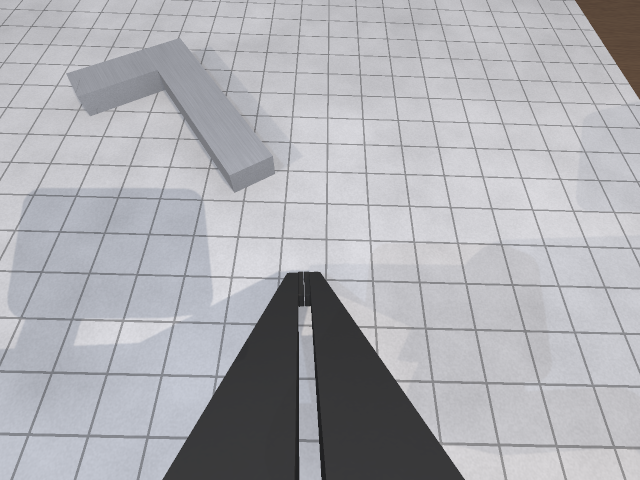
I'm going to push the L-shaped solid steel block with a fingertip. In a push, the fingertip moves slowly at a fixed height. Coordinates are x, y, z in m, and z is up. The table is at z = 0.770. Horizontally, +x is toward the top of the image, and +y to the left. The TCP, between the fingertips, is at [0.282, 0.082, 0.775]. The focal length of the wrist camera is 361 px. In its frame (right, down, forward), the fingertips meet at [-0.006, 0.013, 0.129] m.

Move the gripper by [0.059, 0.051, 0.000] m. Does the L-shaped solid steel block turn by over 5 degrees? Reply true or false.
false

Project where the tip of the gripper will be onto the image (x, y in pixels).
[188, 152]

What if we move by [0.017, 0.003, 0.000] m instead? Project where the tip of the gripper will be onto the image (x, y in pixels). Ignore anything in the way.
[298, 236]
